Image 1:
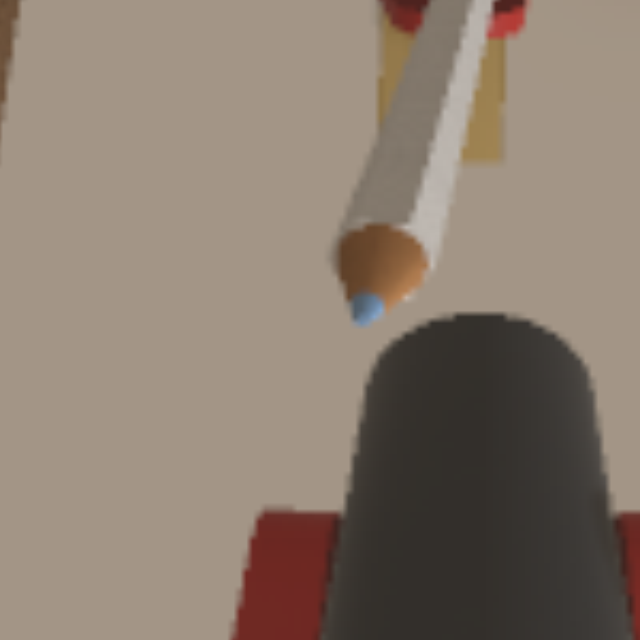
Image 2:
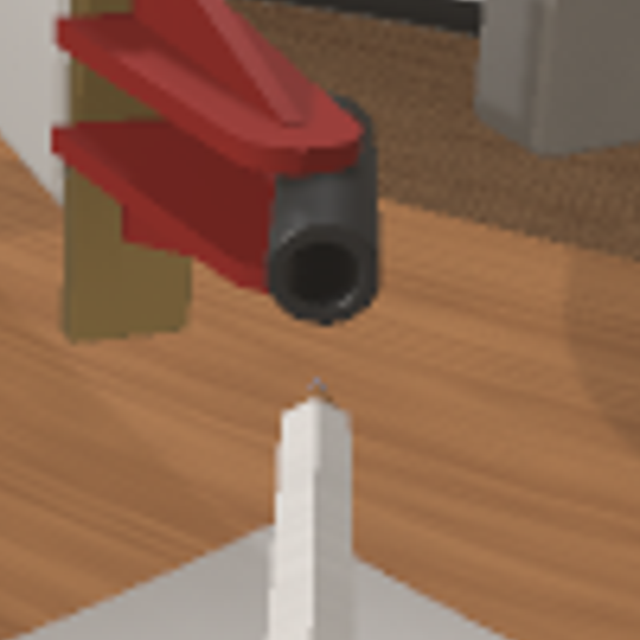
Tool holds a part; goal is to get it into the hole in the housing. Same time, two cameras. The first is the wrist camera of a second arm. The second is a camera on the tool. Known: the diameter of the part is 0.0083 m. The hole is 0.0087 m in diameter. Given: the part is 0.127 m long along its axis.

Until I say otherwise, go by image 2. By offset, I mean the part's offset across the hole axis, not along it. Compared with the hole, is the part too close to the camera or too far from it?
Too far

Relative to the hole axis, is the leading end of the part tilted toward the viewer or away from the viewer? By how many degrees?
Away, 3°
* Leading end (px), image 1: (361, 322)
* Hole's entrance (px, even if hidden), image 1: (478, 399)
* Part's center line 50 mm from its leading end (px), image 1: (423, 129)
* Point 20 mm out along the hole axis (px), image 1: (479, 289)
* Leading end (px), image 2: (316, 383)
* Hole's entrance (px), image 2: (323, 275)
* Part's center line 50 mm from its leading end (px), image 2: (311, 613)
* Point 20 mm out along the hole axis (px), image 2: (321, 348)
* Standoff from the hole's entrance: 13 mm
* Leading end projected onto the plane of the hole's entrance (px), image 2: (318, 334)
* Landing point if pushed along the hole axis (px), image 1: (346, 398)

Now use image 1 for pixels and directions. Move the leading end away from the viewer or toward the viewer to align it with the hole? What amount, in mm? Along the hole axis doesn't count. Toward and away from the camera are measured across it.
Toward, 1 mm

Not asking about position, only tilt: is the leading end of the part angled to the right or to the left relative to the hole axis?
Left

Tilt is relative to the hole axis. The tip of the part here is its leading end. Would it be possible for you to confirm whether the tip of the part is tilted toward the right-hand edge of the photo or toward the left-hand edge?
It is tilted toward the left-hand edge.
